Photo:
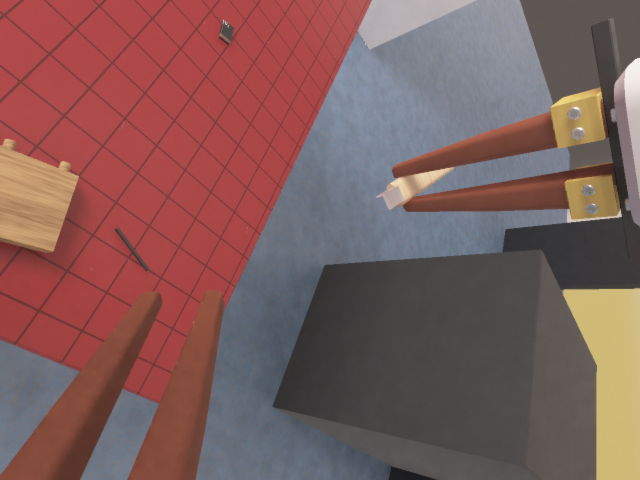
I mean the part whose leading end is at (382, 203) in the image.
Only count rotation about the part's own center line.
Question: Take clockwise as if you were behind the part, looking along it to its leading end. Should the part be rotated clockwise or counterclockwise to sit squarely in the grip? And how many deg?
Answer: counterclockwise, 8°
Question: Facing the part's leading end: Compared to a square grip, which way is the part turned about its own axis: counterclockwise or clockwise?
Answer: counterclockwise
